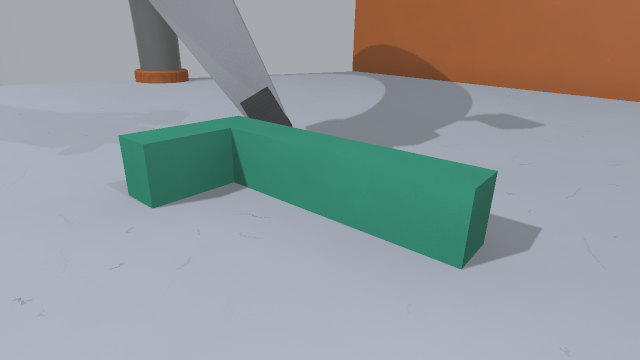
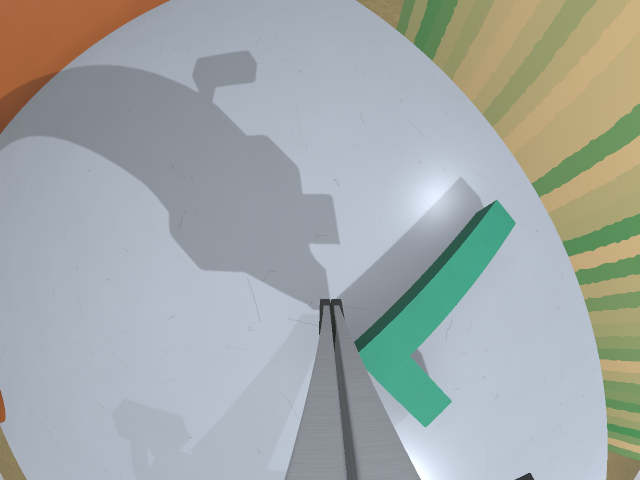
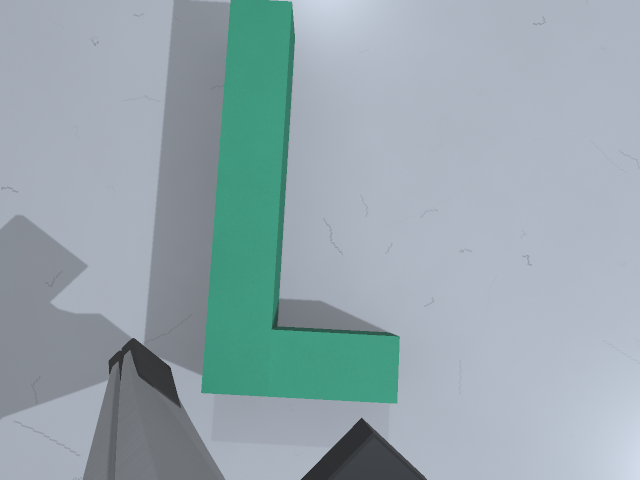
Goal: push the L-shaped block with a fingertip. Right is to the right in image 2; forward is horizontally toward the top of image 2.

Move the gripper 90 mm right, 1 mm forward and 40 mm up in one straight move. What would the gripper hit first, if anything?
The L-shaped block

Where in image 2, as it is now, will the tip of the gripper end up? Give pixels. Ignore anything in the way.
[495, 302]

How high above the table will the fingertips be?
56 mm
